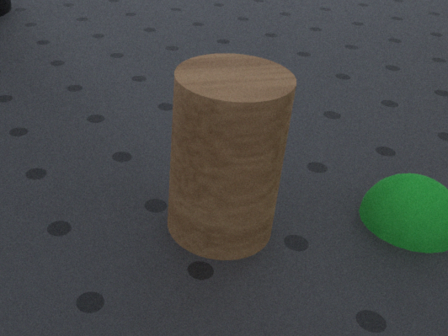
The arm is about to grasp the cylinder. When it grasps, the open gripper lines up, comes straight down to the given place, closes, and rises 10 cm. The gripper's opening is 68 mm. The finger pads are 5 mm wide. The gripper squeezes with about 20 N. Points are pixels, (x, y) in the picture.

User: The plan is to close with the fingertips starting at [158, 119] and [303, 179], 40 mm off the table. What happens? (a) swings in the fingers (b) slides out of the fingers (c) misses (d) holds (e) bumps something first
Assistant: d
